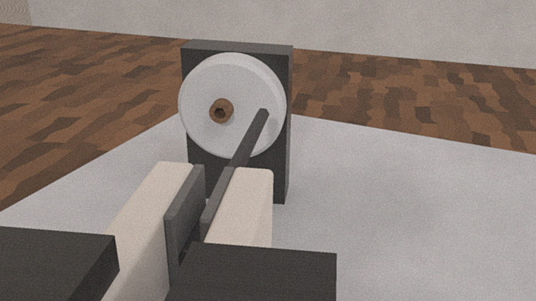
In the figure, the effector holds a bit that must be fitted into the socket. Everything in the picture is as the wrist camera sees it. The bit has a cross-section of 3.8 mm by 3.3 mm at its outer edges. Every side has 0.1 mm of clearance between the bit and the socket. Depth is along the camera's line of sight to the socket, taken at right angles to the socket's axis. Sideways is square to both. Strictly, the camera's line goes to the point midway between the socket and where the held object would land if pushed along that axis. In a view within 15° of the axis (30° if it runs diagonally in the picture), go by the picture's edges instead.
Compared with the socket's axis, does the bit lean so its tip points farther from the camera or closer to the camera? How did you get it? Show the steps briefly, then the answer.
If it were straight, the bit would be seen about 22° from end-on
It's seen about 20° from end-on
Its rear end leans 22 - 20 = 2° closer to the camera, so its tip points farther from the camera
So: farther

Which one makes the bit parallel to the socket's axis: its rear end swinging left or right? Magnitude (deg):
right, 1°

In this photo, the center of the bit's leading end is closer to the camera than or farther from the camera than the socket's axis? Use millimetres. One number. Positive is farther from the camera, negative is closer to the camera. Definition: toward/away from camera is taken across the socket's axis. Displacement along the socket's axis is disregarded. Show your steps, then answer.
Tip at [263, 113], socket at [219, 113]
Gap along the axis ≈ 11.0 mm
Pushed straight in, it lands at [268, 101]
Its miss has a component of 35.0 px closer to the camera
Scale that way ≈ 2.94 px/mm
Offset = 35.0 / 2.94 = 11.9 mm
So: -11.9

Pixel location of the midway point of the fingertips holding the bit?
[216, 206]

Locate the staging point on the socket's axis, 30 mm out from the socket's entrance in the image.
[192, 152]

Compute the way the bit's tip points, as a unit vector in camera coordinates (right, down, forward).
[0.06, -0.40, 0.92]

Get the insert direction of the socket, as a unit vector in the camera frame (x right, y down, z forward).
[0.06, -0.43, 0.90]

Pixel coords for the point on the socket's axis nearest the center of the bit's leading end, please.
[210, 126]

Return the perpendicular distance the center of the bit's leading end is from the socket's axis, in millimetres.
16.4 mm
